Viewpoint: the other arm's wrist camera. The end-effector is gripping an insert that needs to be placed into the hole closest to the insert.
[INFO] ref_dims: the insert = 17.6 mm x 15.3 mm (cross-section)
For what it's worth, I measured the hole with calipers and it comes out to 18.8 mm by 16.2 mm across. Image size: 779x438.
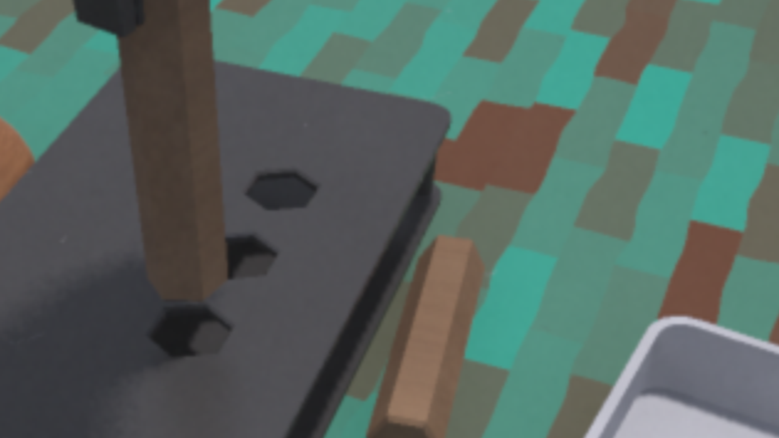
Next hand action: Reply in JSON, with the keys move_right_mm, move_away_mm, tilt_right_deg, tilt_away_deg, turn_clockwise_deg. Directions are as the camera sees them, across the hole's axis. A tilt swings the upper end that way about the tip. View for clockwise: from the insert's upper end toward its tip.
{"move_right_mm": -0.2, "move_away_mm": -2.6, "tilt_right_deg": 1, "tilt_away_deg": -2, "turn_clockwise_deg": -14}
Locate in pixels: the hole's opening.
[190, 329]
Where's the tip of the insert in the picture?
[188, 282]
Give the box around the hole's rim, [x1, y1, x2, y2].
[150, 305, 230, 355]
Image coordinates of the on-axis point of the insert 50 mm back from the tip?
[165, 49]
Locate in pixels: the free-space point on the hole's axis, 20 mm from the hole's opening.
[184, 253]
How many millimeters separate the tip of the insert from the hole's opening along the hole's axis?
10.7 mm
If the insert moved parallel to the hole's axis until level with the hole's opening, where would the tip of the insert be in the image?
[190, 322]
